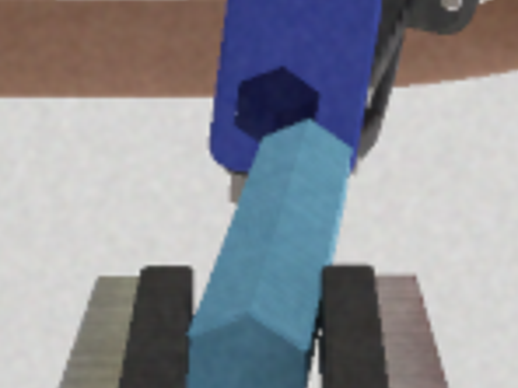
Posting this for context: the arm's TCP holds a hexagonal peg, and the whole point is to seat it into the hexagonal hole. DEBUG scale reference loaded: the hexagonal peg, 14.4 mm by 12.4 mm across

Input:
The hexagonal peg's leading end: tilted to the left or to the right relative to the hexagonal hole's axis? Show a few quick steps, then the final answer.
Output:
Leading end at [305, 165]
50 mm back along its center line: [248, 361]
If it were straight, that would be at [291, 378]
The difference has a component of 44.2 px to the left
At about 9.65 px/mm, that's 44.2 / 9.65 = 4.6 mm
Its rear end leans asin(4.6 / 50) = 5° that way, so its leading end points to the right
So: right

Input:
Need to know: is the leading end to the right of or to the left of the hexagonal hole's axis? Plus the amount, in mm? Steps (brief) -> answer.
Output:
Leading end at [305, 165], hexagonal hole at [276, 109]
Gap along the axis ≈ 22.3 mm
Pushed straight in, it lands at [309, 102]
Its miss has a component of 31.8 px to the right
Scale that way ≈ 6.4 px/mm
Offset = 31.8 / 6.4 = 5.0 mm
So: right, 5.0 mm
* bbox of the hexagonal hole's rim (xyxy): [234, 68, 319, 149]
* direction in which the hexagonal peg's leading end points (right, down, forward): [0.07, -0.26, 0.96]
